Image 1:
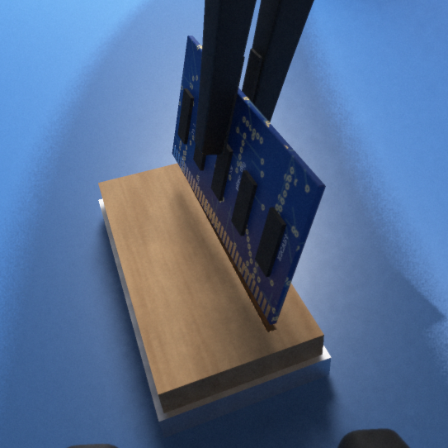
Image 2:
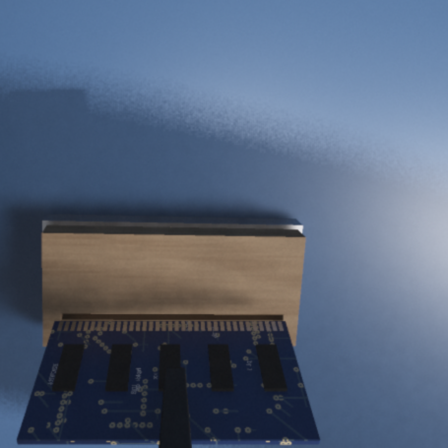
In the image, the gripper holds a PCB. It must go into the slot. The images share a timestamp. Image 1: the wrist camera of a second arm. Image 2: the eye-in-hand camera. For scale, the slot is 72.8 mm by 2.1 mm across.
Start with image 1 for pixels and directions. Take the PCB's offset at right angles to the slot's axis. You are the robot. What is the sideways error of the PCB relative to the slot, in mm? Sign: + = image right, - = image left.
-1.2 mm
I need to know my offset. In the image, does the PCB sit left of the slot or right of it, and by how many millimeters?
Left of it, 1.2 mm
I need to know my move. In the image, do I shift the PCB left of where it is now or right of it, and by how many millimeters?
Right of it, 1.2 mm
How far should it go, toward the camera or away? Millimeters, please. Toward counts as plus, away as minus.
-2.0 mm
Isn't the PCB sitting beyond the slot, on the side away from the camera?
No
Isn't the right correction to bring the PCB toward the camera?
No
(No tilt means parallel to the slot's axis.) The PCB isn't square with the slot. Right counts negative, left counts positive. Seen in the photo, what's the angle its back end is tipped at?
-15°
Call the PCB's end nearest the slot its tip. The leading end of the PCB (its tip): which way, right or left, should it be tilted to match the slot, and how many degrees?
Right, 15°
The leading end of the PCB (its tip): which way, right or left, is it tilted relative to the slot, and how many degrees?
Left, 15°
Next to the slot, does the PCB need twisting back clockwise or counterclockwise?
clockwise
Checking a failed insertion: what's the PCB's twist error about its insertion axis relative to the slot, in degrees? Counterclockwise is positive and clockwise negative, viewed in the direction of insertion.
3°
